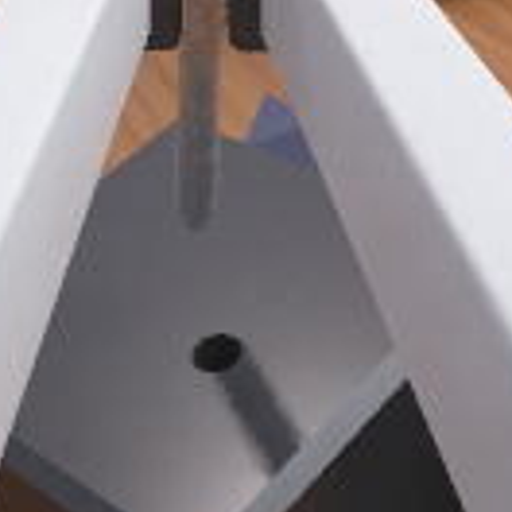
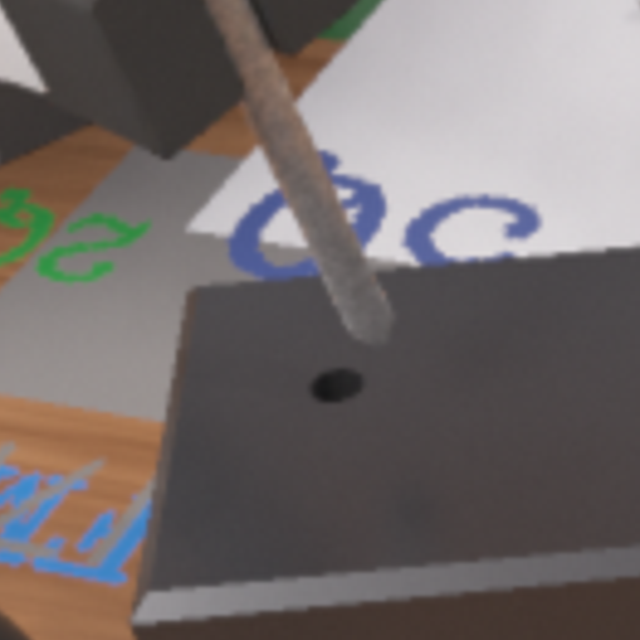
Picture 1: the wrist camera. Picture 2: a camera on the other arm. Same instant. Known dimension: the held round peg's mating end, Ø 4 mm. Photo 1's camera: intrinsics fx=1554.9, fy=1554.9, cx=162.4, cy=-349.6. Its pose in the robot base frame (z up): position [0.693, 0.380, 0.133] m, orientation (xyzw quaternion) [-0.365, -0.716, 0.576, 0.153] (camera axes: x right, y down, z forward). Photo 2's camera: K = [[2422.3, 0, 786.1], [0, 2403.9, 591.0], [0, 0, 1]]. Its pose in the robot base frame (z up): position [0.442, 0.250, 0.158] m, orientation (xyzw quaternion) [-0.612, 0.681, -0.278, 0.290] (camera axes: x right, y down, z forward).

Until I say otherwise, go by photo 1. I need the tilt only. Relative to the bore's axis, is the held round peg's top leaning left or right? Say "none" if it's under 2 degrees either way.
right
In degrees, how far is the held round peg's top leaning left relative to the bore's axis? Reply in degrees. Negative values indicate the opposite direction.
-12
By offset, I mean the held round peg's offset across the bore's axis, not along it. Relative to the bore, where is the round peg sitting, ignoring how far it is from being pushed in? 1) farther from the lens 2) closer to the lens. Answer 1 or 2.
1
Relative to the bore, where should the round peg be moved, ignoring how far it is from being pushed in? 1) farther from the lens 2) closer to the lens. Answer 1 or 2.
2
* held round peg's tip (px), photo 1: [196, 226]
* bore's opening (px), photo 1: [216, 353]
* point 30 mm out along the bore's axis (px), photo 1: [152, 82]
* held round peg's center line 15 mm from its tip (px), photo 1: [198, 93]
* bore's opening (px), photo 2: [336, 385]
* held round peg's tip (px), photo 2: [379, 341]
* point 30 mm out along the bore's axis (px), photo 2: [270, 96]
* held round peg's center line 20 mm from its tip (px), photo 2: [298, 169]
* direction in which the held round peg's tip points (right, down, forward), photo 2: [0.19, 0.61, 0.77]
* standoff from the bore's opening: 0.84 cm
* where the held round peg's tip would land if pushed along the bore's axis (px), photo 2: [395, 417]
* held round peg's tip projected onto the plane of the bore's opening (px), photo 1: [213, 296]
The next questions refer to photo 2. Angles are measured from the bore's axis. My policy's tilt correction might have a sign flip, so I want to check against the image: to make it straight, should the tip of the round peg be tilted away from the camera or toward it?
The tip should be tilted toward the camera.
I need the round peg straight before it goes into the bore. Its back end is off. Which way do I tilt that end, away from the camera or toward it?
Away from the camera.
